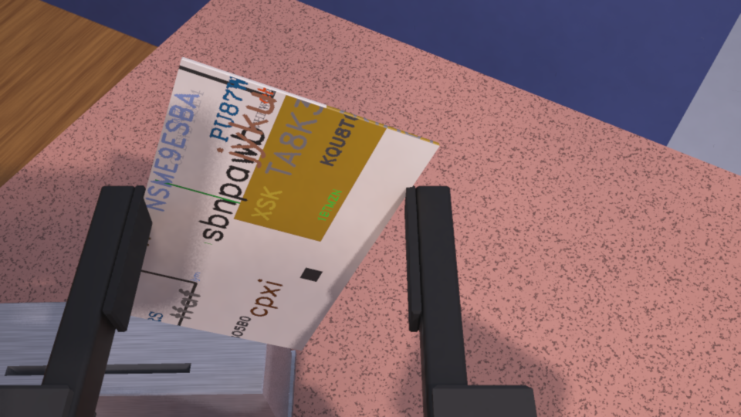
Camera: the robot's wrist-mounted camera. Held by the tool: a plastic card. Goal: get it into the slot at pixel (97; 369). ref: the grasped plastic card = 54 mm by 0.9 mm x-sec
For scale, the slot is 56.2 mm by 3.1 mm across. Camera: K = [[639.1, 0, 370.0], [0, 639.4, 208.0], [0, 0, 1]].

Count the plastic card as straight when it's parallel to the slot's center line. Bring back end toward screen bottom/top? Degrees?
Toward screen bottom, 10°
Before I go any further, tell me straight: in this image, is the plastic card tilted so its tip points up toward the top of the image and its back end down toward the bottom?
No
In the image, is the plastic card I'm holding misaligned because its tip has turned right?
No
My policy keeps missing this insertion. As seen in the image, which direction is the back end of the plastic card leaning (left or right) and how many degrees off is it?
Right, 26 degrees
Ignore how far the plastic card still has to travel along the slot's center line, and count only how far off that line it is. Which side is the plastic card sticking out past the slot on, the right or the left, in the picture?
right
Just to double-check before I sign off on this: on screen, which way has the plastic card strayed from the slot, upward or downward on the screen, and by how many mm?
Upward, 5.3 mm
